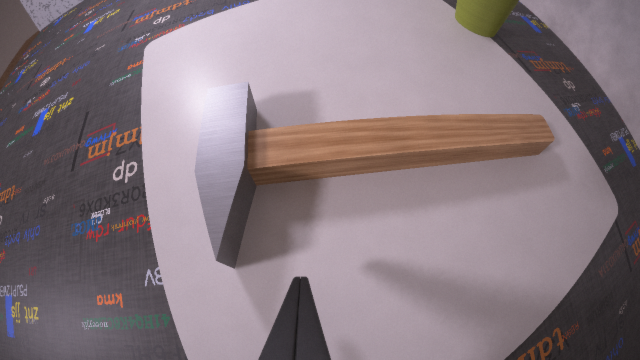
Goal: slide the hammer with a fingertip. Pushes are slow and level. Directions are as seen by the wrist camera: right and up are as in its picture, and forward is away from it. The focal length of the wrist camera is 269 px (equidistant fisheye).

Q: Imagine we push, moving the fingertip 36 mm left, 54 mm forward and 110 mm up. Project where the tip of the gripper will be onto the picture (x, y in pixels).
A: (253, 83)

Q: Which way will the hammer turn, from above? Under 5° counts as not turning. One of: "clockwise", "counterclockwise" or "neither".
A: neither

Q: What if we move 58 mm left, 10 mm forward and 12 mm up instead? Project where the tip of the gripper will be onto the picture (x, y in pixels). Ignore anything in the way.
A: (191, 242)
